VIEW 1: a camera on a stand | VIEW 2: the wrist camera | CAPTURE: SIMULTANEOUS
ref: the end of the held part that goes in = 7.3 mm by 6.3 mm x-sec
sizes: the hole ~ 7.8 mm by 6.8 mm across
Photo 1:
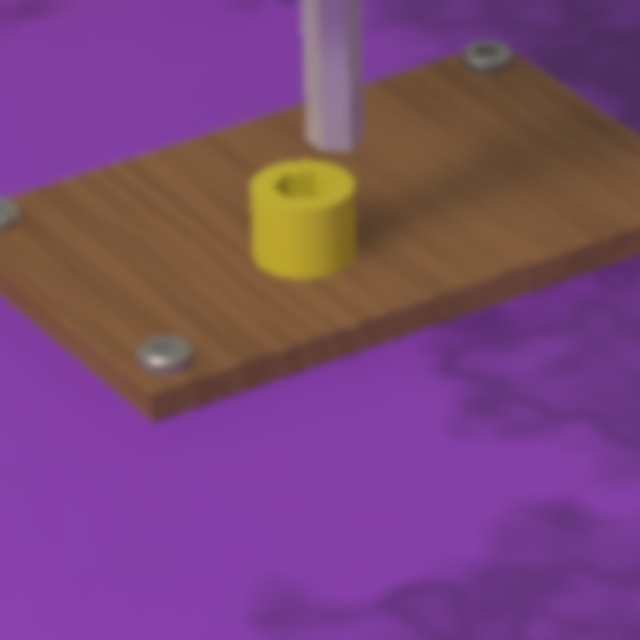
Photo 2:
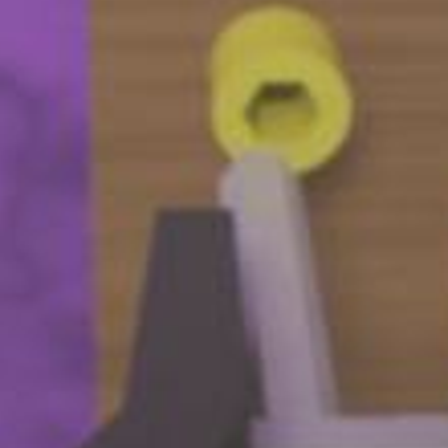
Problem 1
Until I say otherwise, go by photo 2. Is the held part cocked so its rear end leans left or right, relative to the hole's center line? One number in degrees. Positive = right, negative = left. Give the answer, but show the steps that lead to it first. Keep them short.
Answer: Tip at (259, 179)
30 mm back along its center line: (285, 385)
If it were straight, that would be at (285, 385)
The difference has a component of 0.0 px left
At about 13.5 px/mm, that's 0.0 / 13.5 = 0.0 mm
Its rear end leans asin(0.0 / 30) = 0° that way
=> 0
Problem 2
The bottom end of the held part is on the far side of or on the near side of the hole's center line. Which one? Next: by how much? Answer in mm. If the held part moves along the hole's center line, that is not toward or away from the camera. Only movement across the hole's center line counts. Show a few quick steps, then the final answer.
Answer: Photo 2: tip at (259, 179), hole at (282, 112)
Photo 1: tip at (335, 141), hole at (302, 185)
Let g be the gap along the axis, d the offset away from photo 2's camera, and s the offset to the right in photo 2
s ≈ -3.1 mm
In photo 2 it looks 5.7 mm out along the axis: 0.47 g + 0.88 d + 0.02 s = 5.7
In photo 1 it looks 5.3 mm out along the axis: 0.88 g + 0.3 d + 0.36 s = 5.3
Solving: g = 6.2 mm, d = 3.2 mm
=> far side, 3.2 mm
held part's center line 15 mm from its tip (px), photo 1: (332, 33)
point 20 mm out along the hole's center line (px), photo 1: (297, 42)
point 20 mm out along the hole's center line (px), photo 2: (300, 224)
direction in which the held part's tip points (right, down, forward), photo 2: [-0.05, -0.29, 0.96]
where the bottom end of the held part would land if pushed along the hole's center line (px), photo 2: (255, 146)
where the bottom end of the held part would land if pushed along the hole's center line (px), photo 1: (336, 185)
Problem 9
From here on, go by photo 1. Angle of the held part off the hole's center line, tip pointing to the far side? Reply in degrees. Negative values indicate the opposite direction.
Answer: 0
